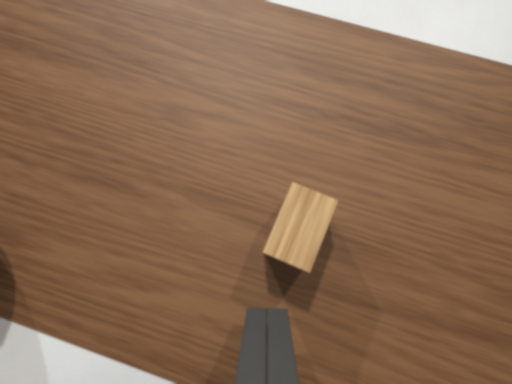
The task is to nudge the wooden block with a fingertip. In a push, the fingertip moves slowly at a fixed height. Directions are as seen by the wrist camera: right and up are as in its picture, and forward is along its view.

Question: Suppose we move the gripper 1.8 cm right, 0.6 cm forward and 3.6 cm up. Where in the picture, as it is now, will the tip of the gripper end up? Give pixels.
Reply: [303, 248]

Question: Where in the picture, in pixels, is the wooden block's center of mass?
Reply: [298, 228]

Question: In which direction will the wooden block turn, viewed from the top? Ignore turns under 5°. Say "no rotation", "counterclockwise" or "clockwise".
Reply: counterclockwise

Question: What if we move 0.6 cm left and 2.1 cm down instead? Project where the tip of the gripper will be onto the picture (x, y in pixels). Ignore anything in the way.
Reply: [253, 374]
